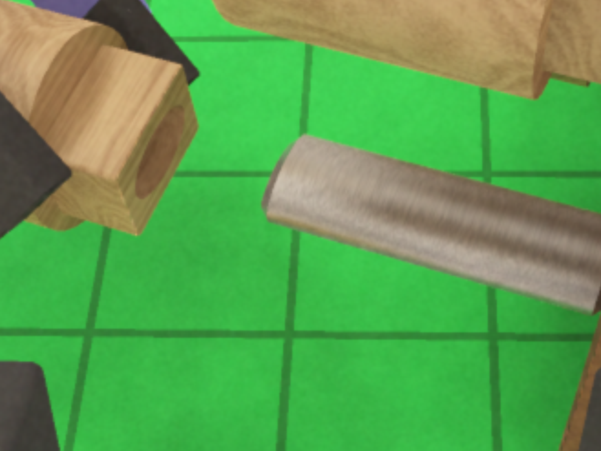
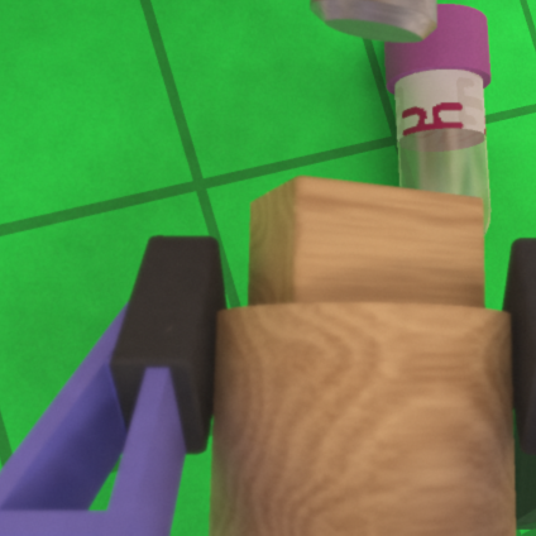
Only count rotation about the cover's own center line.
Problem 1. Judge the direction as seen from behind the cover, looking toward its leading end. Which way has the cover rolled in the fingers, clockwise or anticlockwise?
Clockwise

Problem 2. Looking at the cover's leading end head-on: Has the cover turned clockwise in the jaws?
No
